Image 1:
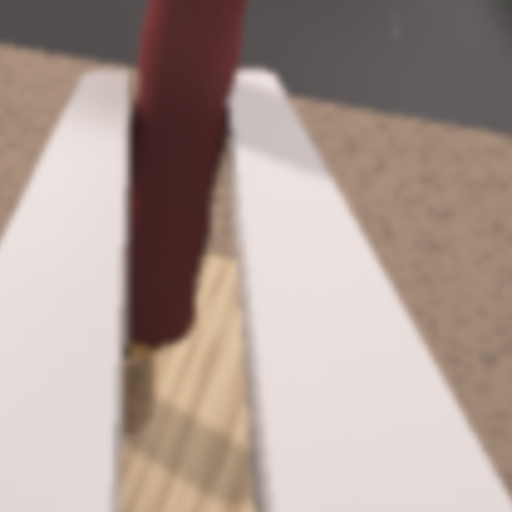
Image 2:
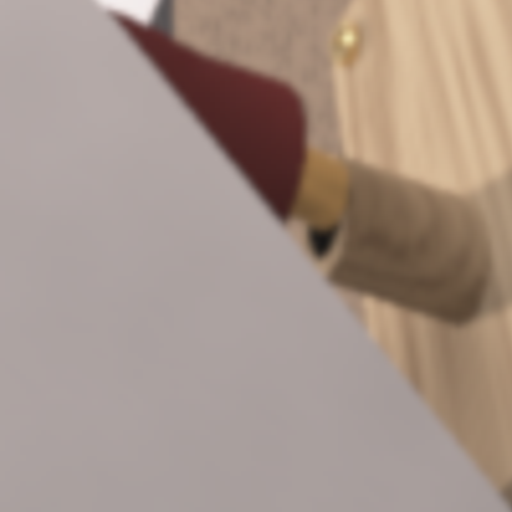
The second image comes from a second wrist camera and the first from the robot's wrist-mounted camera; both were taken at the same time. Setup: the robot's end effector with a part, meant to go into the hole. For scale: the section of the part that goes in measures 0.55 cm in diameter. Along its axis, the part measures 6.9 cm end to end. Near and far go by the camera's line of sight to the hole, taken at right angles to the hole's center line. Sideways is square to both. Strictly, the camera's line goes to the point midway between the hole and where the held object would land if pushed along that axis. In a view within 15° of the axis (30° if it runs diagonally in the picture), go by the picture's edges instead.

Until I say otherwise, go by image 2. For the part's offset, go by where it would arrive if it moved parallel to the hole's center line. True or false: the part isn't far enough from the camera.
True
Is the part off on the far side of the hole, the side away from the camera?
No
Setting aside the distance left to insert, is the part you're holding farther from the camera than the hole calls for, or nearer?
Nearer
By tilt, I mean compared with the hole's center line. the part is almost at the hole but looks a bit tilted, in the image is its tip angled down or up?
its tip is angled down.
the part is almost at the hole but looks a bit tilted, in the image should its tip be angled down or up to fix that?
its tip should be angled up.
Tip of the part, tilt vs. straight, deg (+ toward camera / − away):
-8°
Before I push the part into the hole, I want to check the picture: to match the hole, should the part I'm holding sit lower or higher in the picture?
lower
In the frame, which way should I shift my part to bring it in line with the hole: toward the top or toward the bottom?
bottom
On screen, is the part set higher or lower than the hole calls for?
higher
